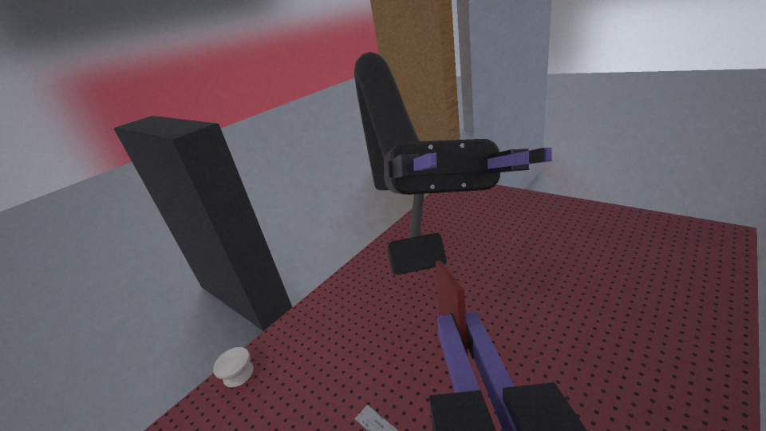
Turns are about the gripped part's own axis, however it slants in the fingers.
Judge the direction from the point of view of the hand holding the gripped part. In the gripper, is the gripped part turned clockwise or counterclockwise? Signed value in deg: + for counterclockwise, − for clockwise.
-2
